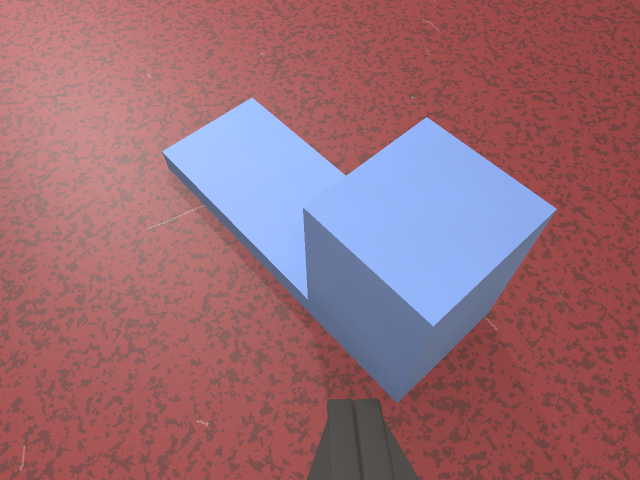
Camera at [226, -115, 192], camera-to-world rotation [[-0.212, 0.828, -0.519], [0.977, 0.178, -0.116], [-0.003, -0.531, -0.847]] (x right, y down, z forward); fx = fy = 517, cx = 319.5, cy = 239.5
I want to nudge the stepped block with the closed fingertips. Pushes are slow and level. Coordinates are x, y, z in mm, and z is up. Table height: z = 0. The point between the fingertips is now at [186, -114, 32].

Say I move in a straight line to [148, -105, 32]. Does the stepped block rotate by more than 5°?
Yes

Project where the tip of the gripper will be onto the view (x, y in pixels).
[399, 305]
